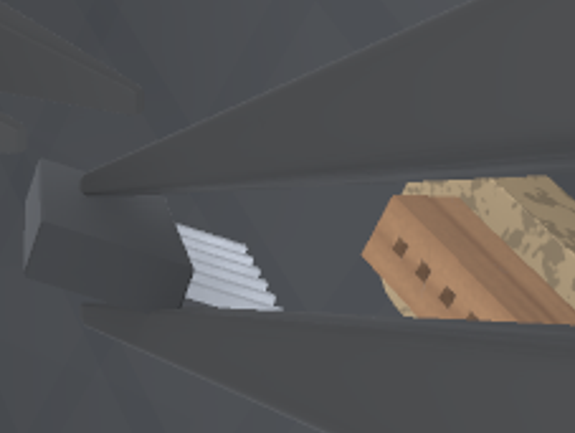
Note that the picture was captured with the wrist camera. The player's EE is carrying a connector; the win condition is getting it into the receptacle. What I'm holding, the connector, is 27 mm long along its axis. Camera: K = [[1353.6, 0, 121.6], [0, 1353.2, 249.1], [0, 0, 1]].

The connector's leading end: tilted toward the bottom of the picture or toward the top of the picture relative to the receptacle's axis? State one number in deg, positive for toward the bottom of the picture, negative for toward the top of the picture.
18

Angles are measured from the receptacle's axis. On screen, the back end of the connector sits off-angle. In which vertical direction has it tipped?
Up

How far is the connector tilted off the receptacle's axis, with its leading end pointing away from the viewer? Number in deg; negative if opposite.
-24

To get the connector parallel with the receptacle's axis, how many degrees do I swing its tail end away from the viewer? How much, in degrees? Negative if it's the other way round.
-24

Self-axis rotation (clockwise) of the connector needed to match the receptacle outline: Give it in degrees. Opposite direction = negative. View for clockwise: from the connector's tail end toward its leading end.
17

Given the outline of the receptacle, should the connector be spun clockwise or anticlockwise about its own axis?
Clockwise

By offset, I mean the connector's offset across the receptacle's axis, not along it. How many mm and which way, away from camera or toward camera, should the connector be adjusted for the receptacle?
3.4 mm toward the camera.

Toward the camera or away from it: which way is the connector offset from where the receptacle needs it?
Away

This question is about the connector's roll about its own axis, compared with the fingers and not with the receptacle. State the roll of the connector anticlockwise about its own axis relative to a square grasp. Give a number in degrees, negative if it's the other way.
-16
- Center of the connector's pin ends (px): [260, 282]
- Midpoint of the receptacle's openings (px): [457, 310]
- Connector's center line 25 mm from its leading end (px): [51, 217]
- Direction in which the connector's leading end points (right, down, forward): [0.95, 0.29, 0.14]
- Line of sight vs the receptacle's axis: 43 deg
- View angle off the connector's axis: 76 deg
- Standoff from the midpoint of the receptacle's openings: 28.1 mm
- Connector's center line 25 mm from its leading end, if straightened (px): [72, 285]
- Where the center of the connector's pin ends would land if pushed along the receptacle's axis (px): [436, 279]
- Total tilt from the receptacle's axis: 30 deg
